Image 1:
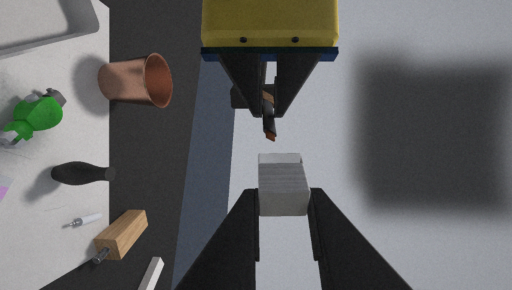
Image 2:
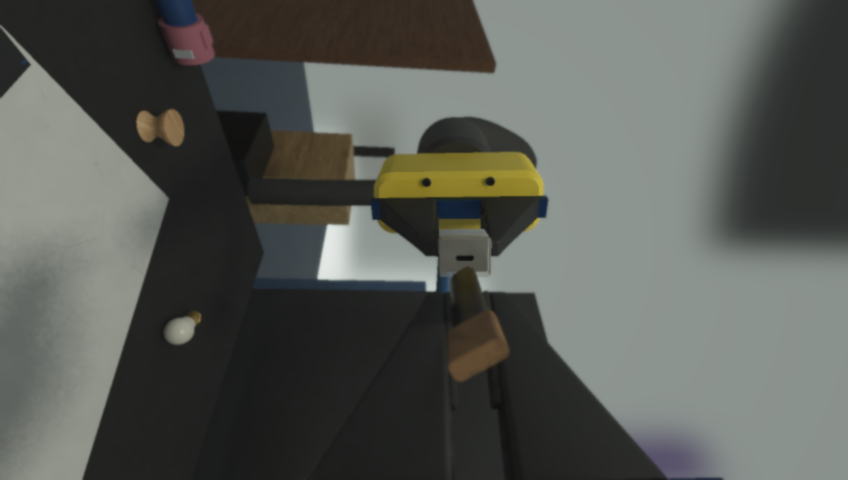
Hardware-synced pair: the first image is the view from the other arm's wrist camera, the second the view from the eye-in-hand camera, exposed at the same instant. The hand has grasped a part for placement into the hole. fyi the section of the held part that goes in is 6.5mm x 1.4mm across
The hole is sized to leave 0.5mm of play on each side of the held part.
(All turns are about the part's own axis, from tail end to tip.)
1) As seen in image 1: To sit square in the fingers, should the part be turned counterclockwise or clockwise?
Counterclockwise
